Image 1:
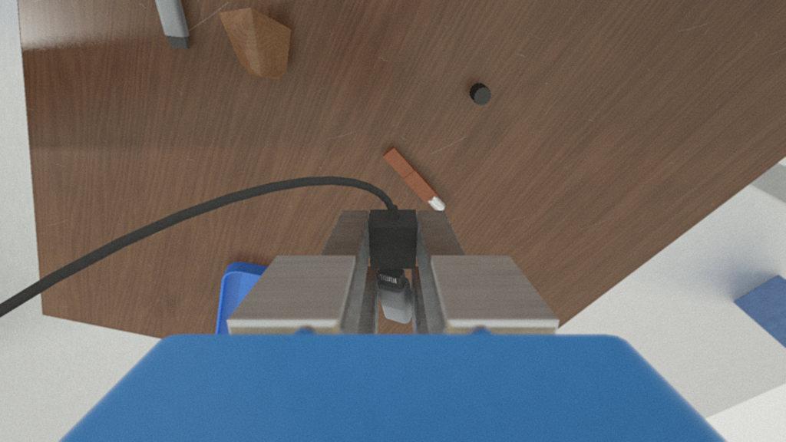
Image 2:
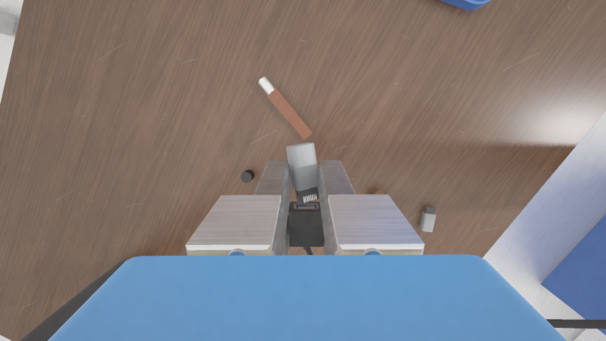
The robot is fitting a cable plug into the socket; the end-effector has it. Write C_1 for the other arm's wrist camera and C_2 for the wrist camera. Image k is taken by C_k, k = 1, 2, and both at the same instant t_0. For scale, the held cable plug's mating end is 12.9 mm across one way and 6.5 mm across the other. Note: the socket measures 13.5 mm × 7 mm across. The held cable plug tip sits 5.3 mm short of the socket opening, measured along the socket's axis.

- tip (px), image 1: (390, 271)
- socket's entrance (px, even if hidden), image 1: (392, 258)
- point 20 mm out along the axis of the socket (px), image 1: (392, 288)
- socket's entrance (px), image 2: (306, 206)
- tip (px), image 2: (308, 200)
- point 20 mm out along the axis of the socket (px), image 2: (306, 175)
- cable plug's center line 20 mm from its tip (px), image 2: (303, 168)
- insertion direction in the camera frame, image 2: [0.01, 0.96, 0.28]
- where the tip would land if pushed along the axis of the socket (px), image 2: (308, 208)
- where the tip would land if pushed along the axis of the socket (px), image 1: (390, 263)

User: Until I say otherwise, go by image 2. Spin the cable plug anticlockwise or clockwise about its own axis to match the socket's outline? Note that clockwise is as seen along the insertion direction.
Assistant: clockwise

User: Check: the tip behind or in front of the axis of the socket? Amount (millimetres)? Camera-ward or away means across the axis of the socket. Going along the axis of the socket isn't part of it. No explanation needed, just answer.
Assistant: 3.2 mm in front

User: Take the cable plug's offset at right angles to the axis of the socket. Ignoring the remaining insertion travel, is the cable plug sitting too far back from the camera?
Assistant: No.

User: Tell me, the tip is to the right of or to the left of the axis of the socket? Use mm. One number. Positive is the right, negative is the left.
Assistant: 1.2

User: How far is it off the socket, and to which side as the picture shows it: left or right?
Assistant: 1.2 mm to the right

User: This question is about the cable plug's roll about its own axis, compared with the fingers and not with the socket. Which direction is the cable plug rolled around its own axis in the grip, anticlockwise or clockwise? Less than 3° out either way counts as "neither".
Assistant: anticlockwise

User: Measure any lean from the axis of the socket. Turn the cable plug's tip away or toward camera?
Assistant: away

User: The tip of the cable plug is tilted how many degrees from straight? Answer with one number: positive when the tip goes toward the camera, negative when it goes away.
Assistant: +5°

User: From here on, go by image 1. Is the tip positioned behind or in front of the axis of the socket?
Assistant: in front

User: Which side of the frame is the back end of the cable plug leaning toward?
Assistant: Right

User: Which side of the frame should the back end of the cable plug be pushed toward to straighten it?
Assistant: Left
